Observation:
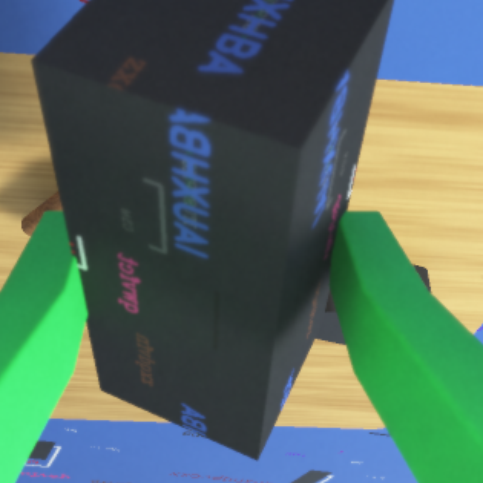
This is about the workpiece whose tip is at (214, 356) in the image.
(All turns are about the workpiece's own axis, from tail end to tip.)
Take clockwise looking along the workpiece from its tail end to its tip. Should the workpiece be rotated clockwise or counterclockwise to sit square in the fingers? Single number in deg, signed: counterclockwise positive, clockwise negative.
26
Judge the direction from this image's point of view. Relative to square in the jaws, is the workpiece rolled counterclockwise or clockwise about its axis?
Clockwise
